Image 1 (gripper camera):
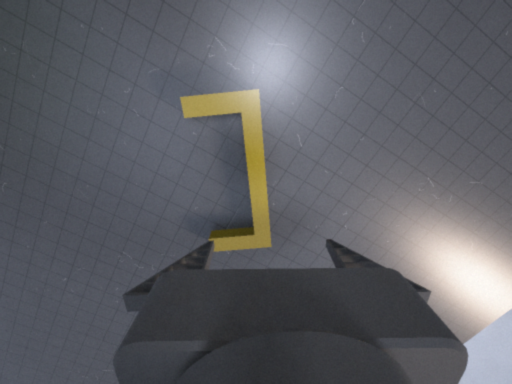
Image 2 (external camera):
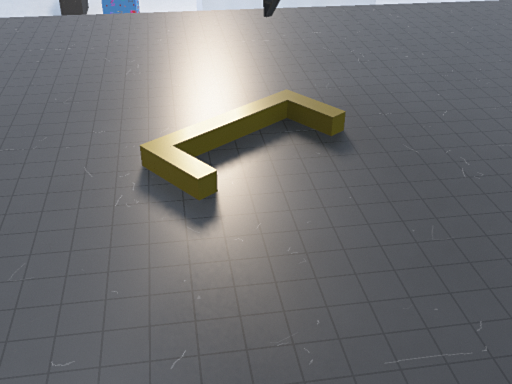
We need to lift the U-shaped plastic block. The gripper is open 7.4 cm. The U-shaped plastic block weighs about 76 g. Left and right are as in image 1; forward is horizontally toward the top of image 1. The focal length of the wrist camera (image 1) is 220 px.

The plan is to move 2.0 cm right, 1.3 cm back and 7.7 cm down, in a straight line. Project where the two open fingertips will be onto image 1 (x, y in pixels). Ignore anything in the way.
(247, 210) and (320, 209)

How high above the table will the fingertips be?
2.9 cm

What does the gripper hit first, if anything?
Nothing
